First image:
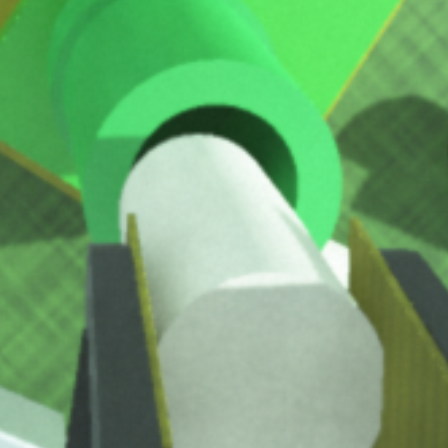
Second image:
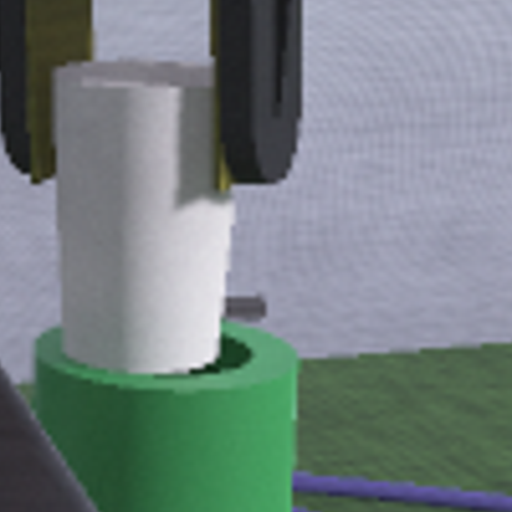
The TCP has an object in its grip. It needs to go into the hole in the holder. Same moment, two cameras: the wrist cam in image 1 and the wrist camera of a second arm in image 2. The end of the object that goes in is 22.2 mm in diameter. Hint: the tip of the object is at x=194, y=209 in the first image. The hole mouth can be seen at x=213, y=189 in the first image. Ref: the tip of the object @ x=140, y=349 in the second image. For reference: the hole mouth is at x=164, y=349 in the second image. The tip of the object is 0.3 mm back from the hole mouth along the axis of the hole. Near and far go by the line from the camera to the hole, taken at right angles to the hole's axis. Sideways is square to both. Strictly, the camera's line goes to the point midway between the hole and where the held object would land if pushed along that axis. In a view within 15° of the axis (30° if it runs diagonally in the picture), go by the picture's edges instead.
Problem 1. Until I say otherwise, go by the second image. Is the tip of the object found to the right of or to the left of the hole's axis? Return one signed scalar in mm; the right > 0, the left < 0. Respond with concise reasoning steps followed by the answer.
Tip at x=140, y=349, hole at x=164, y=349
Gap along the axis ≈ 0.3 mm
Pushed straight in, it lands at x=139, y=351
Its miss has a component of 24.6 px to the left
Scale that way ≈ 7.8 px/mm
Offset = 24.6 / 7.8 = 3.2 mm
Final answer: -3.2
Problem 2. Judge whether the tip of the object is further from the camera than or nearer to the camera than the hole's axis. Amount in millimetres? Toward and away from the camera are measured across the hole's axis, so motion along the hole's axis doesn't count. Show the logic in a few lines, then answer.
The second image: tip at x=140, y=349, hole at x=164, y=349
The first image: tip at x=194, y=209, hole at x=213, y=189
Let g be the gap along the axis, d the offset away from the second image's camera, and s the offset to the right in the second image
s ≈ -3.2 mm
In the second image it looks -0.2 mm out along the axis: 0.96 g + 0.29 d = -0.2
In the first image it looks 1.2 mm out along the axis: 0.46 g - 0.89 d + 0.09 s = 1.2
Solving: g = 0.3 mm, d = -1.5 mm
Final answer: 1.5 mm nearer
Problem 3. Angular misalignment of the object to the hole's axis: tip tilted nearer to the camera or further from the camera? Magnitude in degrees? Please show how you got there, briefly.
If it were straight, the object would be seen about 73° from end-on
It's seen about 73° from end-on
Its back end leans 73 - 73 = 0°
Final answer: 0 degrees
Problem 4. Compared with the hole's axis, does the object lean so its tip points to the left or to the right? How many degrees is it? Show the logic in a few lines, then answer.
Tip at x=140, y=349
30 mm back along its center line: x=146, y=120
If it were straight, that would be at x=147, y=119
The difference has a component of 1.3 px to the left
At about 8.04 px/mm, that's 1.3 / 8.04 = 0.2 mm
Its back end leans asin(0.2 / 30) = 0° that way
Final answer: 0 degrees
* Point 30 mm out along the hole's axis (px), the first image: x=276, y=324
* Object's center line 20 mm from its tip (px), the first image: x=229, y=297
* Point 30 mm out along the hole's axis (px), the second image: x=173, y=120
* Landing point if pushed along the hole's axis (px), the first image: x=194, y=208
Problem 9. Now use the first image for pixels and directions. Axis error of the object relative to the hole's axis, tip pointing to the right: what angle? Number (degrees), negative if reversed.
0
